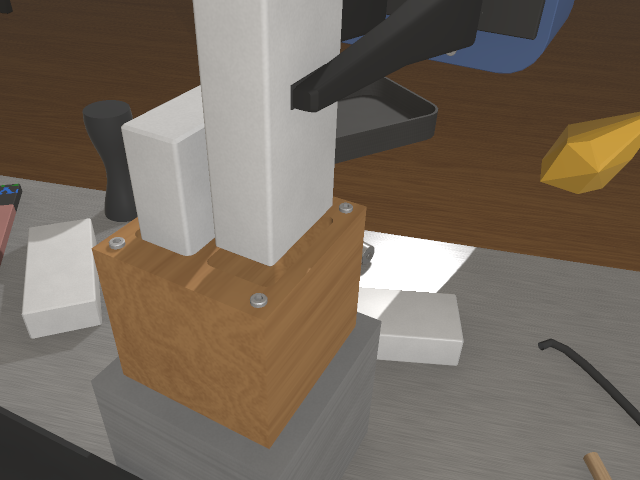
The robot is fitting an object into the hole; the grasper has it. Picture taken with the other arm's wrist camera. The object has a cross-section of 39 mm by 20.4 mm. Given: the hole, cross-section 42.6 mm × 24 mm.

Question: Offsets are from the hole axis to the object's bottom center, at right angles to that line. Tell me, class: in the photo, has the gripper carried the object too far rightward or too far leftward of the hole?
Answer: It has carried it too far rightward.

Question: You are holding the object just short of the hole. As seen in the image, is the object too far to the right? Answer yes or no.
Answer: Yes

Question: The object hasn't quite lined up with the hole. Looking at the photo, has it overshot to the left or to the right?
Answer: It has overshot to the right.
